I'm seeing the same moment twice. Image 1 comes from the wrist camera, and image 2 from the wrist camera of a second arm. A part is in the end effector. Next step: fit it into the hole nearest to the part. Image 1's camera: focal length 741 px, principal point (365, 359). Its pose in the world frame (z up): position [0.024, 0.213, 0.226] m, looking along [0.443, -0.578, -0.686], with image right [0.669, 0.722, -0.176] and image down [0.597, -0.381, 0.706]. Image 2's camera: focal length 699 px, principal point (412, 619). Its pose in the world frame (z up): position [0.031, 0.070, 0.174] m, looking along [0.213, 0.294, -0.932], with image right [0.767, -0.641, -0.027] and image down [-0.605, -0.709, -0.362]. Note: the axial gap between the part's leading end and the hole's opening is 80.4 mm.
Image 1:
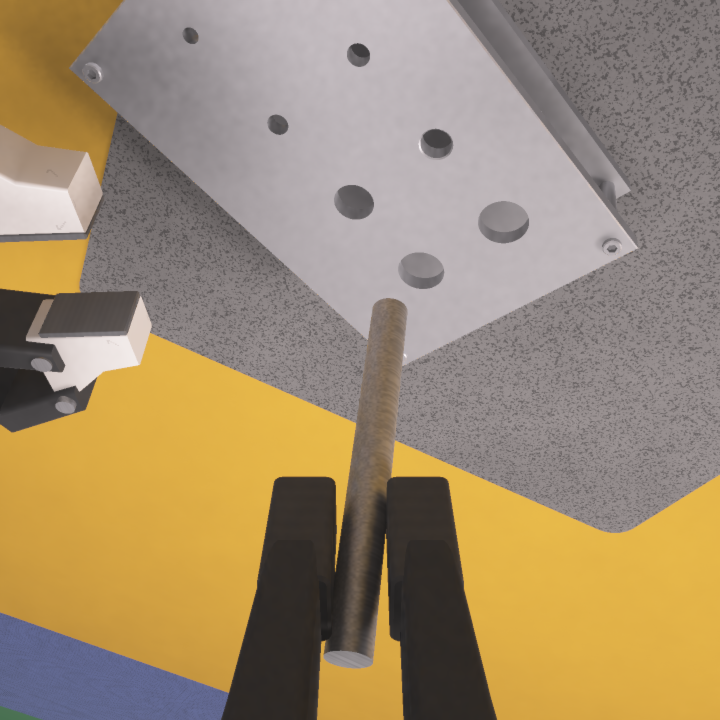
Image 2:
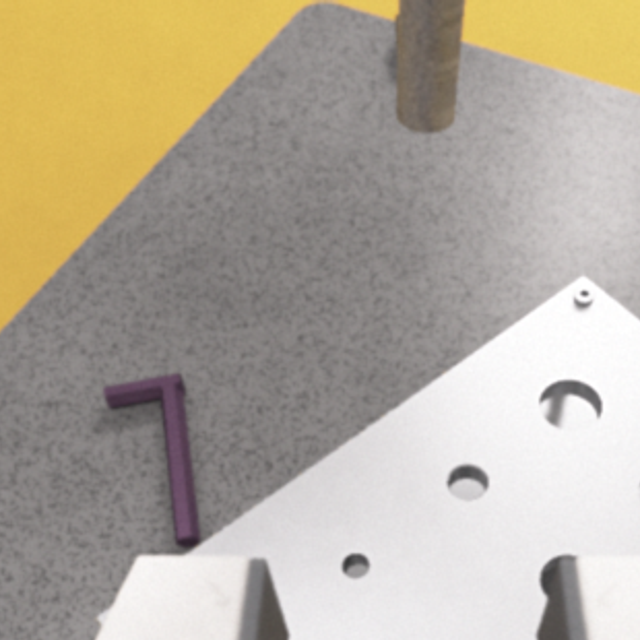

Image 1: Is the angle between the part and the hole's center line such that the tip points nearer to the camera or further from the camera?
Nearer
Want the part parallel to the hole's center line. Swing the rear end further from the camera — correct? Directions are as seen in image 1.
No
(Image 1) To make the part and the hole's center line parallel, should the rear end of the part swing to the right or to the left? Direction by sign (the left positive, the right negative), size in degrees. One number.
+4
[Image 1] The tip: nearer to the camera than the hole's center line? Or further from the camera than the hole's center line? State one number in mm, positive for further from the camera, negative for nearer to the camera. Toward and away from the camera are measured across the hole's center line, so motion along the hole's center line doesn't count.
-8.6
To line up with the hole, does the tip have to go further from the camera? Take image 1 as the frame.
Yes
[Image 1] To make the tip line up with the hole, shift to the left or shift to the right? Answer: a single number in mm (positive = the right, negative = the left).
+2.0
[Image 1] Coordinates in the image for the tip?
(389, 310)
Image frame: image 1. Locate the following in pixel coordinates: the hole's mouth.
(435, 144)
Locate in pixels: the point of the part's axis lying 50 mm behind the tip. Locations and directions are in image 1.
(362, 543)
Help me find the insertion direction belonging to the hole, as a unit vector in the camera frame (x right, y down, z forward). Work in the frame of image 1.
[0.18, -0.71, 0.69]
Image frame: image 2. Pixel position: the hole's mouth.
(467, 481)
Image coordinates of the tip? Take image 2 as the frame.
(425, 115)
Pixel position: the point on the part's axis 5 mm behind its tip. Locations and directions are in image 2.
(428, 67)
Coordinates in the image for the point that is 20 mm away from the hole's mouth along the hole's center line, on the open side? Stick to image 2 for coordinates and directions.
(472, 426)
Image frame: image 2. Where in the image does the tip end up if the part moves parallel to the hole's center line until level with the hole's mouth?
(428, 483)
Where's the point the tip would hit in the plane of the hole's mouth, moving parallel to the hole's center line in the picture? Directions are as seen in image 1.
(435, 115)
